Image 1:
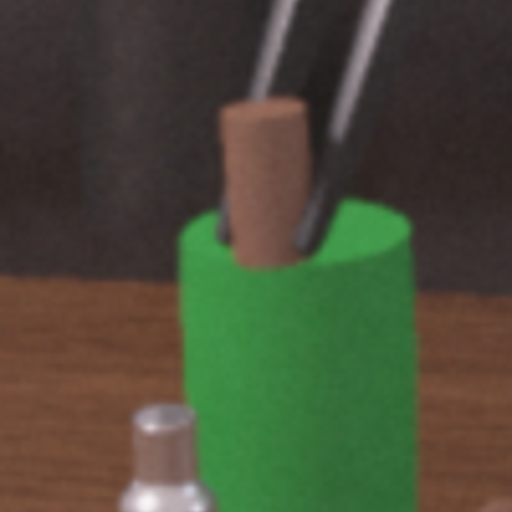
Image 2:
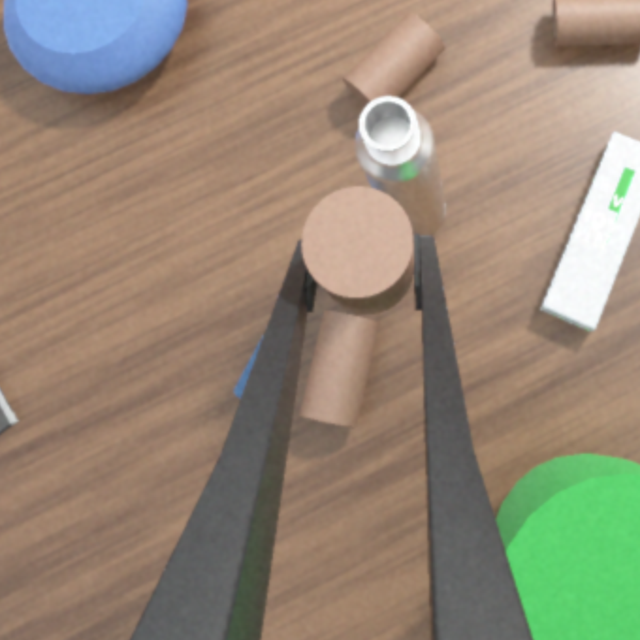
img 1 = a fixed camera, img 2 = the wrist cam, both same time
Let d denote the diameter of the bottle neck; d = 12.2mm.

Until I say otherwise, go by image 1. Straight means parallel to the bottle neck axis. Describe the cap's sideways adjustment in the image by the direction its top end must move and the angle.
Right, 3°
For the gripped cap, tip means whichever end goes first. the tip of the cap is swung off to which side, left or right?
right
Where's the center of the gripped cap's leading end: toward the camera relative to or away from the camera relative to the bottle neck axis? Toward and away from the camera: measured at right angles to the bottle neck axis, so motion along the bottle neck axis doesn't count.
away
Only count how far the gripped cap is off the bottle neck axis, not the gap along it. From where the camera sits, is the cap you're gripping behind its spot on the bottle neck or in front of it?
Behind
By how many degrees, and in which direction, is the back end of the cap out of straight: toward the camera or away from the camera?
2°, away from the camera
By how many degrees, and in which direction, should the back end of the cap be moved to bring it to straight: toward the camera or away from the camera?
2°, toward the camera
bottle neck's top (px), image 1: (164, 415)
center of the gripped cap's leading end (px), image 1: (276, 257)
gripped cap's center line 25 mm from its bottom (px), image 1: (265, 134)
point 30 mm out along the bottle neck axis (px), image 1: (158, 263)
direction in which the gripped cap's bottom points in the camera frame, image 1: [0.09, 0.99, 0.06]
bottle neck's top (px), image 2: (387, 123)
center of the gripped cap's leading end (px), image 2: (368, 267)
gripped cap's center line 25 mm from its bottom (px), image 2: (359, 246)
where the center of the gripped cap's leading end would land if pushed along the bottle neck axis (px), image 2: (380, 282)
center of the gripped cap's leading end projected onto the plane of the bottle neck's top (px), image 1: (280, 368)
